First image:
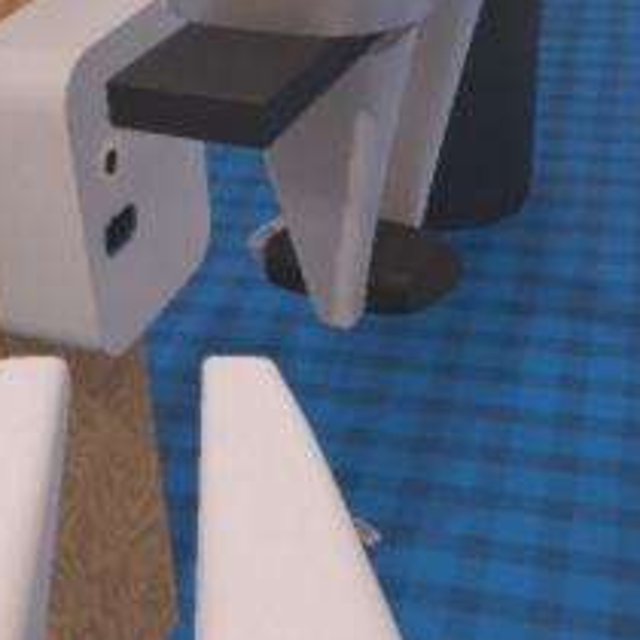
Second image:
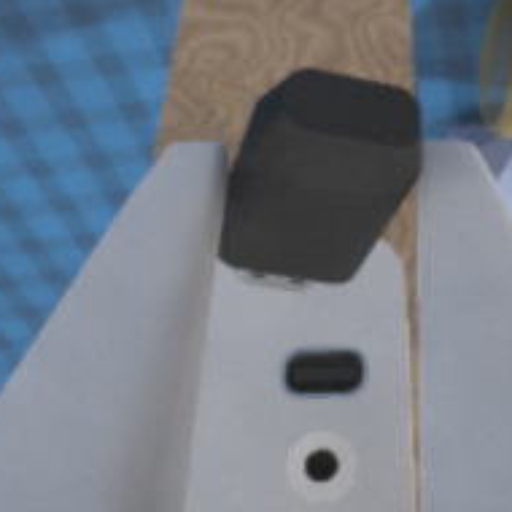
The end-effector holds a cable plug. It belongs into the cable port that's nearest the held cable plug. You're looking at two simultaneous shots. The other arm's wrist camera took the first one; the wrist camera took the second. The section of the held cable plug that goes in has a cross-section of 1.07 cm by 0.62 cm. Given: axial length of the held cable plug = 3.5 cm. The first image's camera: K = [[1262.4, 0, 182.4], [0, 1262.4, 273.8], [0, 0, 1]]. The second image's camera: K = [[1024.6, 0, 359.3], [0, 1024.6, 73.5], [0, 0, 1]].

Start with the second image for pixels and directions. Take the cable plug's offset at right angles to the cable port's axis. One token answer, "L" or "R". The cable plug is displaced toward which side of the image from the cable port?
L
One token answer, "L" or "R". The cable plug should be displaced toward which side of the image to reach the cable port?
R
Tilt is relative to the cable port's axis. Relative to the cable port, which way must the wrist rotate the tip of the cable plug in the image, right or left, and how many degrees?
Right, 18 degrees
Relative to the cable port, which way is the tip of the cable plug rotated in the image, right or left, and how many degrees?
Left, 18 degrees
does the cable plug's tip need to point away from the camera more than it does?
no
